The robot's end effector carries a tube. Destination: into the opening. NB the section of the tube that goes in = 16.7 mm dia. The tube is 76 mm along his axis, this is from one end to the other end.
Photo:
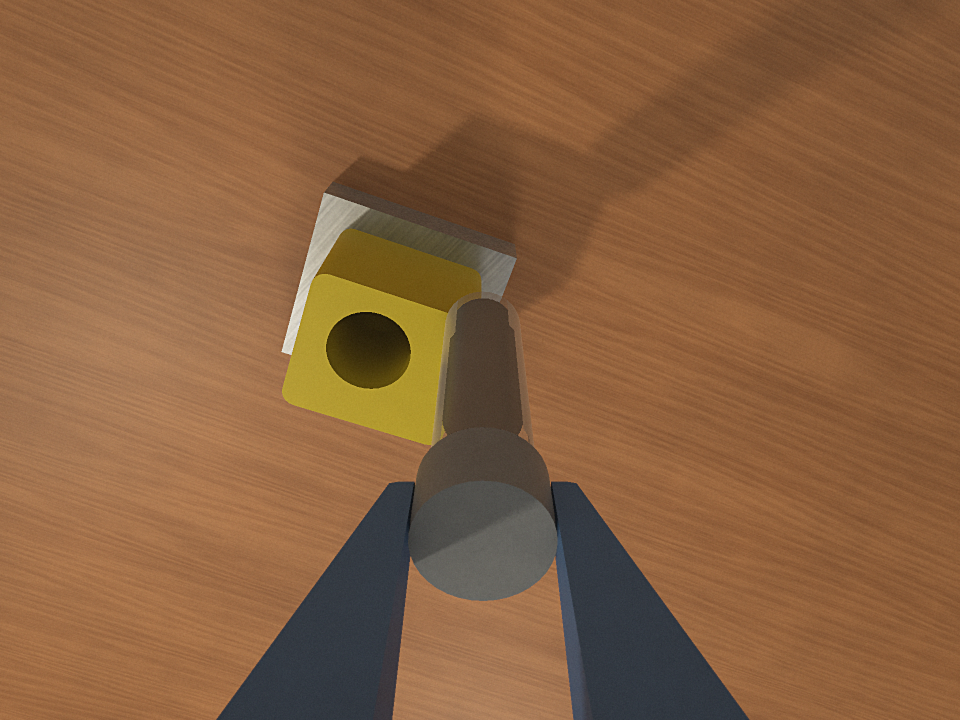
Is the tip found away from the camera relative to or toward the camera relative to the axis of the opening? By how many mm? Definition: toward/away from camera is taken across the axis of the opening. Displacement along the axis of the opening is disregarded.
Toward, 11.1 mm
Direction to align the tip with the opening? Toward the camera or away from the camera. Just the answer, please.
Away
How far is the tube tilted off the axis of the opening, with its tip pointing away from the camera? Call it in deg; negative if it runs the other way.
0
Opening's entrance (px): (368, 351)
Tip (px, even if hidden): (482, 325)
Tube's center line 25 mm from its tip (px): (482, 374)
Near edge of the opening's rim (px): (373, 312)
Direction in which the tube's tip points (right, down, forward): [0.00, -0.43, 0.91]
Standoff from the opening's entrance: 0.2 mm
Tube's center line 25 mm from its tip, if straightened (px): (482, 374)
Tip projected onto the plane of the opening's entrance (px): (482, 325)
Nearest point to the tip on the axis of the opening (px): (368, 351)
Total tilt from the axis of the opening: 0 degrees
